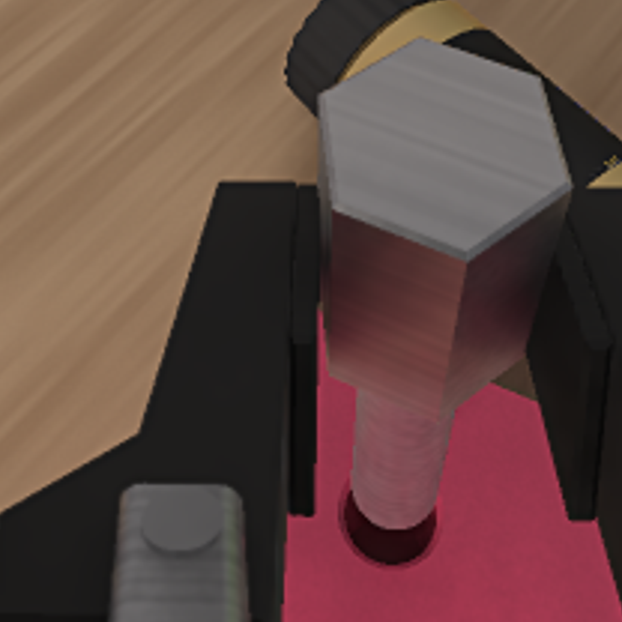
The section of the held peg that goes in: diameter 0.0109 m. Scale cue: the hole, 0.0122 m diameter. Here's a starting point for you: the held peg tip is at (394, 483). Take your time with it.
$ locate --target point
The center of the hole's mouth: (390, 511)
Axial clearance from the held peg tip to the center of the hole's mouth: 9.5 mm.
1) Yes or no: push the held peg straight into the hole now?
Yes. It's lined up and straight, so slide it straight in.
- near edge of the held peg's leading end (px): (388, 528)
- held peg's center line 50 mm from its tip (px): (421, 288)
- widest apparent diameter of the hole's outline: 99 px
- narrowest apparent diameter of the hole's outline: 92 px
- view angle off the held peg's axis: 20°
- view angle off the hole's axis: 18°
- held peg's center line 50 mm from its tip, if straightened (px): (422, 290)
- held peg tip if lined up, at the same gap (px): (394, 485)
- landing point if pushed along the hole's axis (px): (390, 509)
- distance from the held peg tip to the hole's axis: 0.3 mm
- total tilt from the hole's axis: 0°
